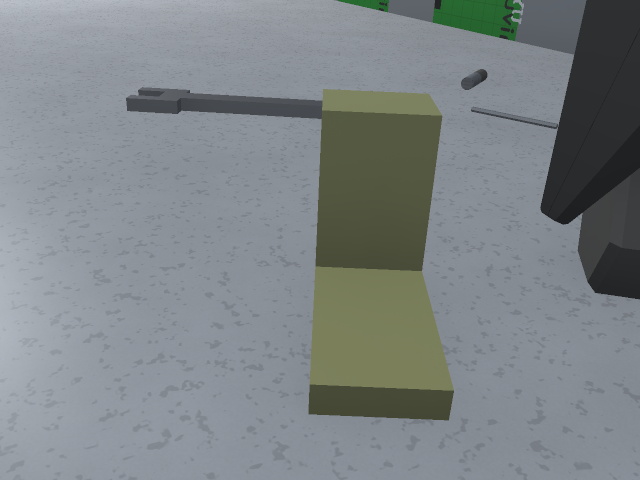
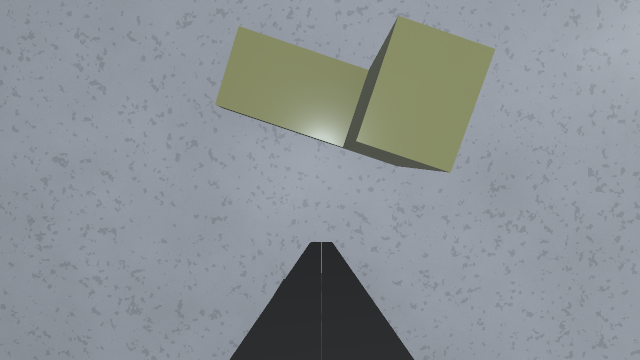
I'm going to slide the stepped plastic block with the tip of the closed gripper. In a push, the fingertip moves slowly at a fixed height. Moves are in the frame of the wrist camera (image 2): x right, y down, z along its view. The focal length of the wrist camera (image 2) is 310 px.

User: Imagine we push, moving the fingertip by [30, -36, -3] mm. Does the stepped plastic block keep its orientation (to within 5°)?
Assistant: No
